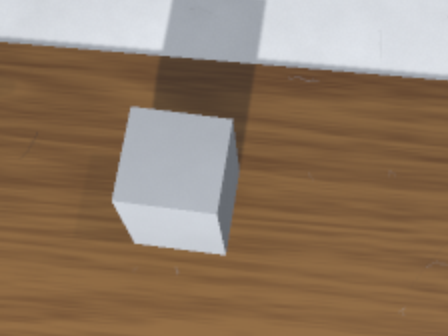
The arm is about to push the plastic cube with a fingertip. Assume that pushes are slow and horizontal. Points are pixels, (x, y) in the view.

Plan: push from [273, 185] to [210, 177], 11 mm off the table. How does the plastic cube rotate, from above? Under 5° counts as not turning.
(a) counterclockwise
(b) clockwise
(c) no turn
a
